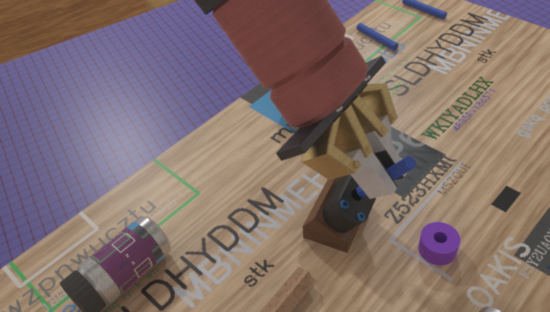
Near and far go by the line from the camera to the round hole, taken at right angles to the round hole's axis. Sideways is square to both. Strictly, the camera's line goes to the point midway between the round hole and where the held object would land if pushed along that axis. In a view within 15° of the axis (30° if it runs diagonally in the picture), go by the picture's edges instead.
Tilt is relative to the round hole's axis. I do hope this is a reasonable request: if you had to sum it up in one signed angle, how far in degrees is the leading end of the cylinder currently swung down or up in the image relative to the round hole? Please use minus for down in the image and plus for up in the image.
+2°
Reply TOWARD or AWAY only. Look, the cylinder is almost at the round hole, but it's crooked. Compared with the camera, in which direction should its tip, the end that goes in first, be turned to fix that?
TOWARD
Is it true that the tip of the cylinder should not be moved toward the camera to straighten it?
No
